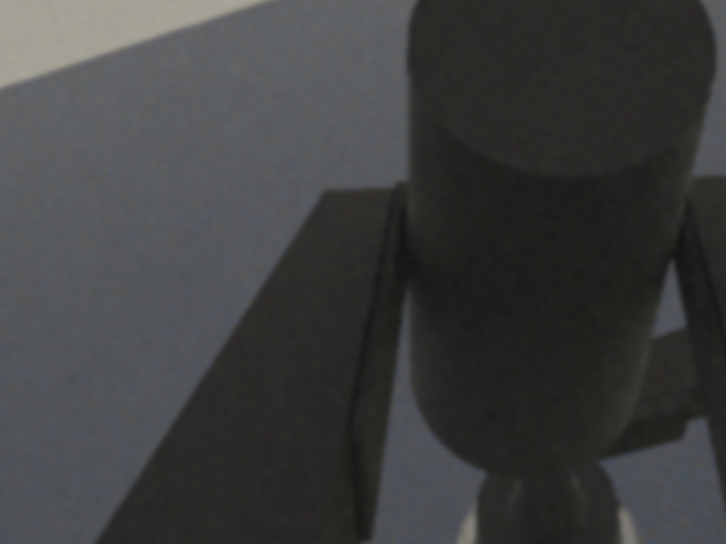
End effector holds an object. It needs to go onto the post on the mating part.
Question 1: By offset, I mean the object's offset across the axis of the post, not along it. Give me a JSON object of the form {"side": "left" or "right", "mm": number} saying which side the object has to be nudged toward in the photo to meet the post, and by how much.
{"side": "right", "mm": 1.4}
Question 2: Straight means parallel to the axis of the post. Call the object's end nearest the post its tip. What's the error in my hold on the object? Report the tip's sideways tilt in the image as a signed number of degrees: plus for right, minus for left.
-4°
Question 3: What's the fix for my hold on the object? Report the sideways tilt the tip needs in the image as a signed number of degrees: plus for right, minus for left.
4°
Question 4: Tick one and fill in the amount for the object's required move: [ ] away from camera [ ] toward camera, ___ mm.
Toward camera, 2.3 mm
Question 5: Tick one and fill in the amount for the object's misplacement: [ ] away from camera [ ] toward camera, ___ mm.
Away from camera, 2.3 mm
